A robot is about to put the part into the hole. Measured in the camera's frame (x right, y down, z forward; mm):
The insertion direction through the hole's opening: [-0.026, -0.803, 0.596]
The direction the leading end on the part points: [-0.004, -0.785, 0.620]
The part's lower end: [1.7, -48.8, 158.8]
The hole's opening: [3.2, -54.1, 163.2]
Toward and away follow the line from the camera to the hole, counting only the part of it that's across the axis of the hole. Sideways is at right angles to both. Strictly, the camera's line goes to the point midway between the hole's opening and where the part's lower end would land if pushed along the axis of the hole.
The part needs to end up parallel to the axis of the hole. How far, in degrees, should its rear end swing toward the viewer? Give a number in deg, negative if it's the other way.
-2

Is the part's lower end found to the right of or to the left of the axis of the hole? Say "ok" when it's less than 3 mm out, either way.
ok

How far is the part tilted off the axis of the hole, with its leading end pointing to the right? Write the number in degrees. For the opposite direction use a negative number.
1

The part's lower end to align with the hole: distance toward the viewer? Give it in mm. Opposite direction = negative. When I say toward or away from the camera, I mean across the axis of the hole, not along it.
0
